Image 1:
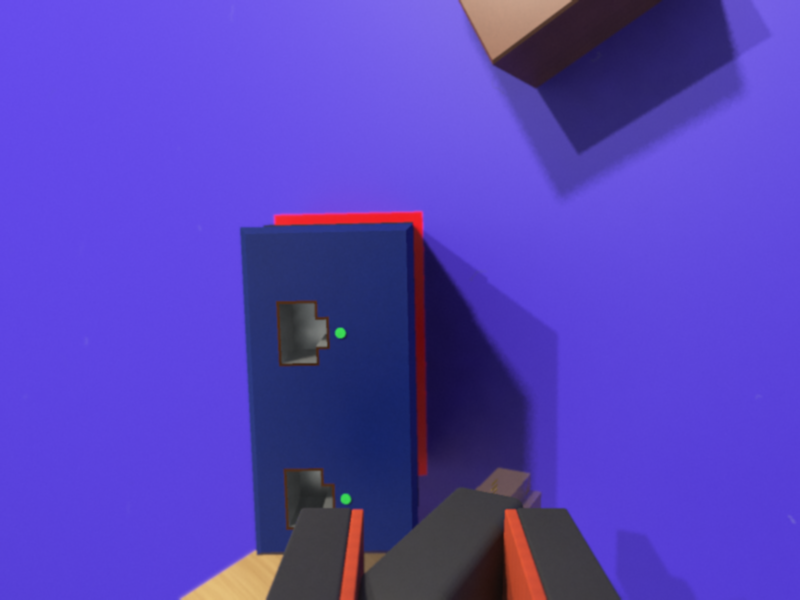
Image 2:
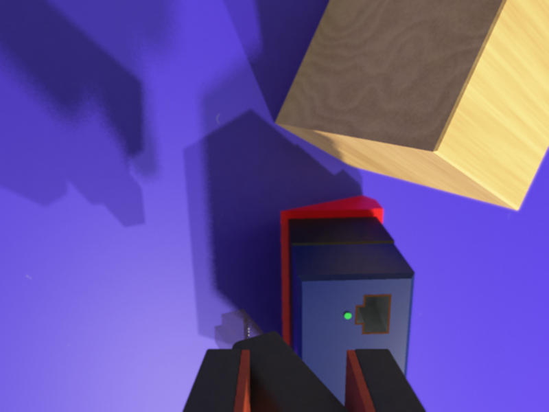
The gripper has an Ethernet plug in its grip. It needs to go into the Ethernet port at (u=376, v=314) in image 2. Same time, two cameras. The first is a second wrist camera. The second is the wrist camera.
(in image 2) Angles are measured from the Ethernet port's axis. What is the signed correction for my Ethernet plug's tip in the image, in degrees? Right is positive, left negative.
26°

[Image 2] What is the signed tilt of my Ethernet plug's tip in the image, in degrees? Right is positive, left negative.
-26°

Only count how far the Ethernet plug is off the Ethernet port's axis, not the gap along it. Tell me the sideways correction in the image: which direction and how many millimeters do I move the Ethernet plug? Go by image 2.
Right, 42 mm

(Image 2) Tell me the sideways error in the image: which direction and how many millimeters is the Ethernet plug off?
Left, 42 mm

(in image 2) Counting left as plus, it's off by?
42 mm

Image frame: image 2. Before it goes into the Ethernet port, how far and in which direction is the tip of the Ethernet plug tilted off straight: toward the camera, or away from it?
5° toward the camera
